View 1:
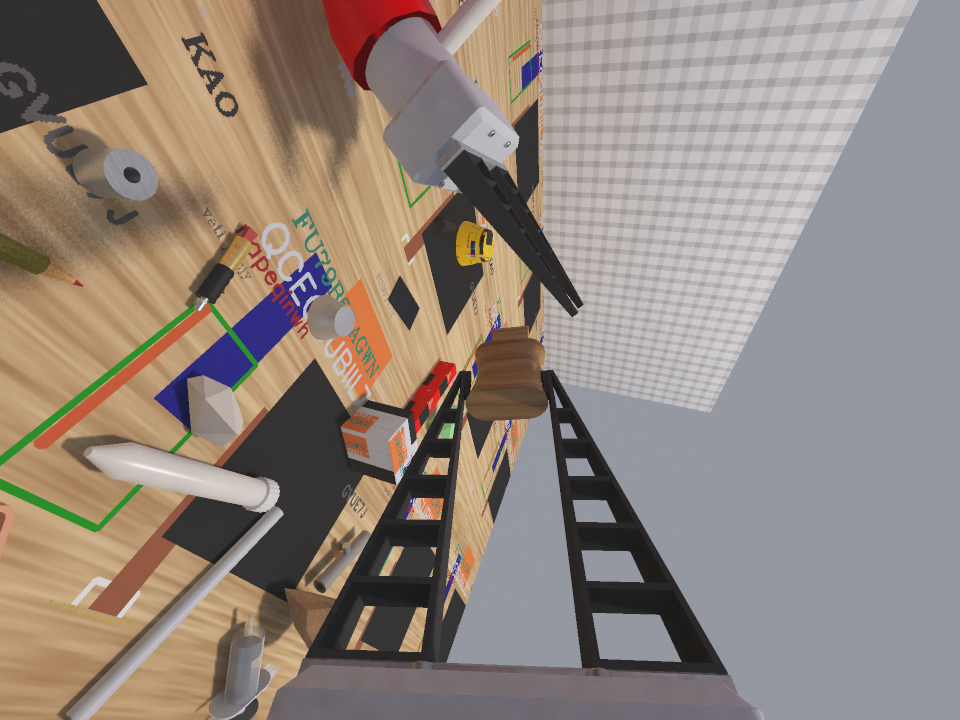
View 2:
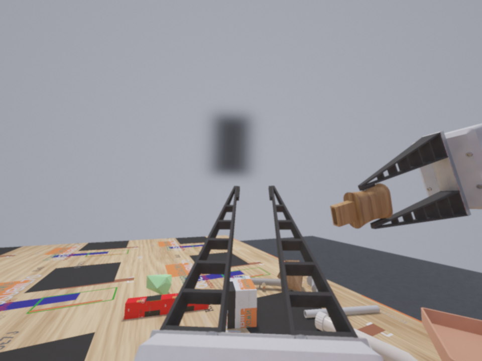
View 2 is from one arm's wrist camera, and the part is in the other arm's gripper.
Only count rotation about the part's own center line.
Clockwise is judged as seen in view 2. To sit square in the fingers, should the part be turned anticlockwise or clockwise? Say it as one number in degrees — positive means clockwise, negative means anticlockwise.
-8
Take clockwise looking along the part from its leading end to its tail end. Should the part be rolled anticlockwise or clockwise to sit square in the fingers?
anticlockwise
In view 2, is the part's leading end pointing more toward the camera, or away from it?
toward
